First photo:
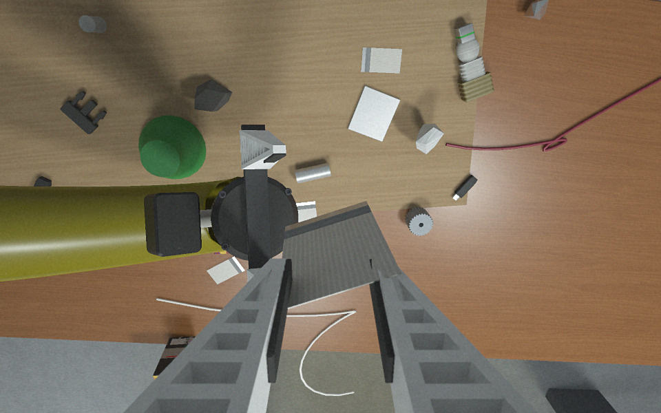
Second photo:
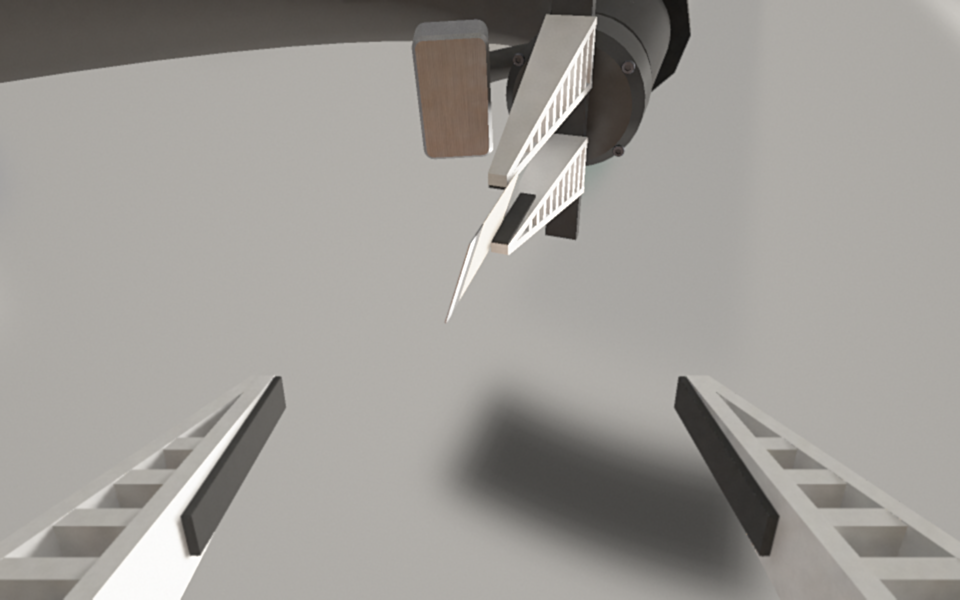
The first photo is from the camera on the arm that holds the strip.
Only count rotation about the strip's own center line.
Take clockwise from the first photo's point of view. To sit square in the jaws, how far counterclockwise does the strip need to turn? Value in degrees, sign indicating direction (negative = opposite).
-17

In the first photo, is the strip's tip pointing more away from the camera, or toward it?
Away

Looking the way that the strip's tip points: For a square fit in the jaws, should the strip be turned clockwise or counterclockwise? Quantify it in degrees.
Clockwise, 17 deg
